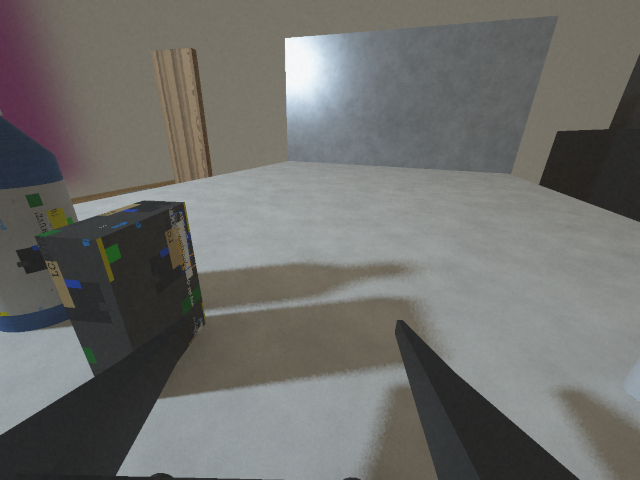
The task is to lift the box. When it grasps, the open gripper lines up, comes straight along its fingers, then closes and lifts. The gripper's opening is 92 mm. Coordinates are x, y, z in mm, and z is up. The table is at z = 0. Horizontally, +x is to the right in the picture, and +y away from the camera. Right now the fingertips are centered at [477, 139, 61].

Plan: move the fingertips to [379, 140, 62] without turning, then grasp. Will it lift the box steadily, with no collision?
No

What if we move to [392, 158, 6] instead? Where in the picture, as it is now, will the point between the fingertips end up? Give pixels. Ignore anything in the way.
[157, 372]

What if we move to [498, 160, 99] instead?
[340, 230]

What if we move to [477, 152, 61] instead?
[297, 305]

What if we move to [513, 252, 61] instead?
[348, 235]
